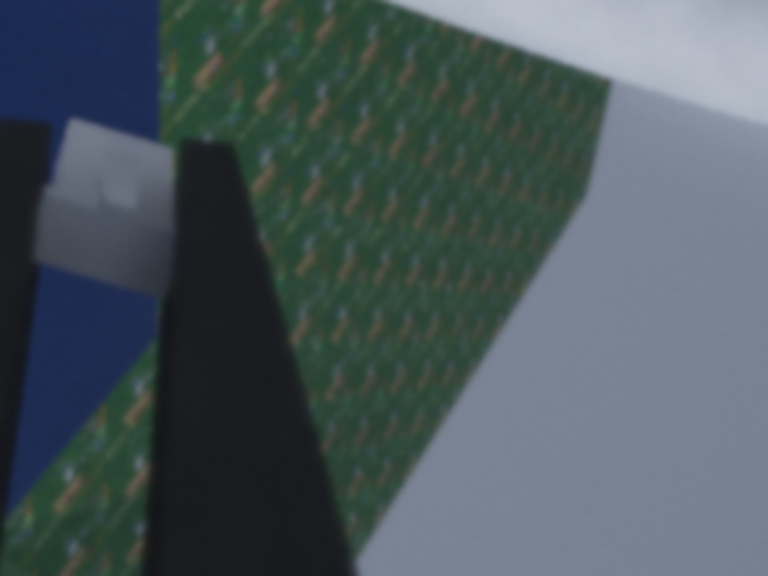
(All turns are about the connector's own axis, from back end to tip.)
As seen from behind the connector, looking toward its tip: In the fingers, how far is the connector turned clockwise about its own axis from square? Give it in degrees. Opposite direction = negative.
11

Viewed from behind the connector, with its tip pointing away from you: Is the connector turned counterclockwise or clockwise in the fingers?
Clockwise

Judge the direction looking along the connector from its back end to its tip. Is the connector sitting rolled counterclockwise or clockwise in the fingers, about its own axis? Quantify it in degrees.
11° clockwise
